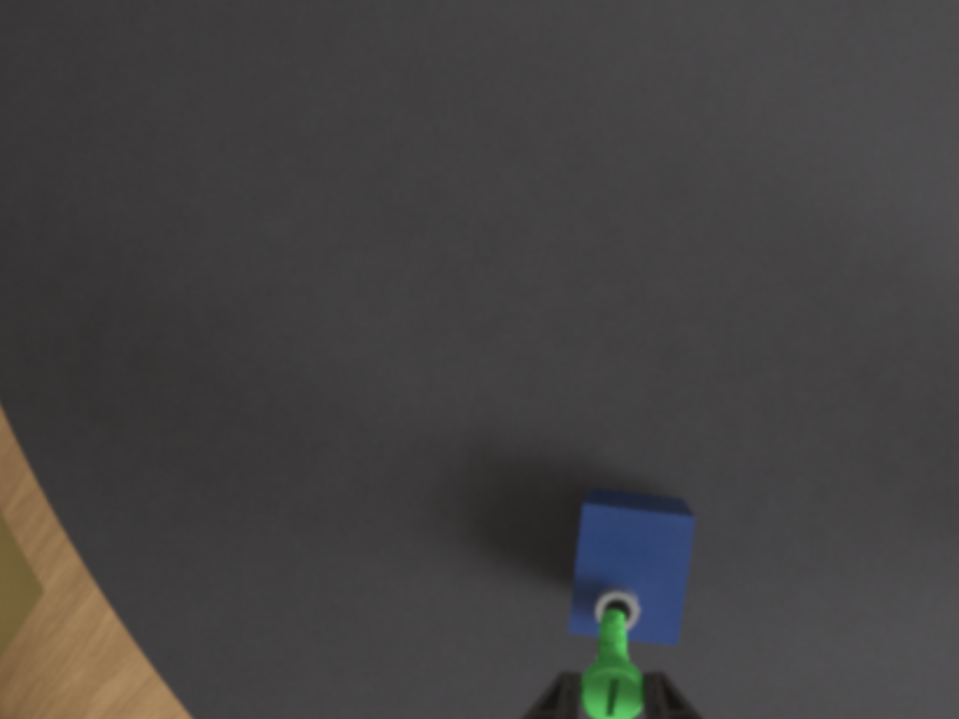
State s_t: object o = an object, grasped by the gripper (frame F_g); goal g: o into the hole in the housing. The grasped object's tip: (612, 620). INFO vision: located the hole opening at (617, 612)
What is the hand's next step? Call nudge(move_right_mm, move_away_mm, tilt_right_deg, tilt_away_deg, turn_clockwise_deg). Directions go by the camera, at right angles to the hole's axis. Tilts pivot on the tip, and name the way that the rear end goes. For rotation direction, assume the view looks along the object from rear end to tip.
nudge(1.4, -0.3, -2, -3, 0)

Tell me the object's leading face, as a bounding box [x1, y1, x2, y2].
[599, 609, 624, 632]

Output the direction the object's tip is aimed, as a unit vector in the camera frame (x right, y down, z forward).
[0.00, 0.00, 1.00]

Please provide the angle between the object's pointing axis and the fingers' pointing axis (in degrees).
0

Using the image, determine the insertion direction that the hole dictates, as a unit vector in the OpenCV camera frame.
[0.03, 0.05, 1.00]

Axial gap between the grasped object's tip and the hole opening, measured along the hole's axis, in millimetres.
Unclear at this size: probably 4 to 27 mm. A closer look would settle it.

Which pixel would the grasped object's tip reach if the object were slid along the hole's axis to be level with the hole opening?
(612, 613)

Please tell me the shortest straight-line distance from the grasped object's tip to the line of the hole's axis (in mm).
1
